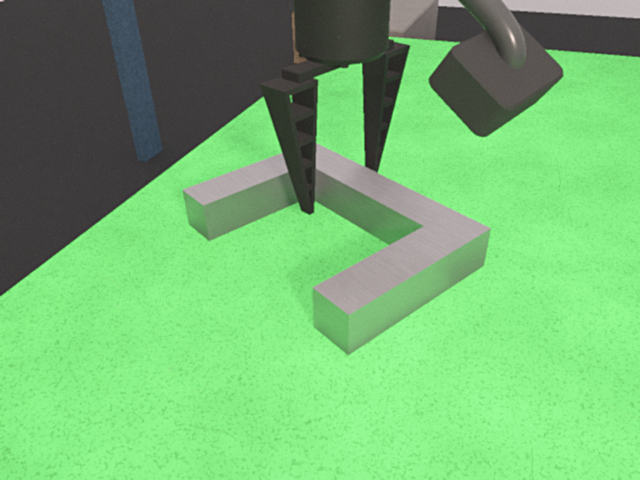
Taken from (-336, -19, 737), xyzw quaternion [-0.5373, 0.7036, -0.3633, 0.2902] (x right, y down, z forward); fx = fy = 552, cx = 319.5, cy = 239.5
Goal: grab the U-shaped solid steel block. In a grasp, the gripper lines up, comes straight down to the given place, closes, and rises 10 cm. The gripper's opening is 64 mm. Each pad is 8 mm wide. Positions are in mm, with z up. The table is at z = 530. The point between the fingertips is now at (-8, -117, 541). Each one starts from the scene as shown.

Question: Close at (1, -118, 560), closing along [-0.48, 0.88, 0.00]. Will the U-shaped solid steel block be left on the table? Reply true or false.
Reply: true

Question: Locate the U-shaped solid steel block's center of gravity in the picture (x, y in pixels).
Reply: (343, 218)

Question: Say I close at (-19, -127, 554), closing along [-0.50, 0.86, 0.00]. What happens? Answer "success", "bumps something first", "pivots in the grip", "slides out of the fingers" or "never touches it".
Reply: slides out of the fingers
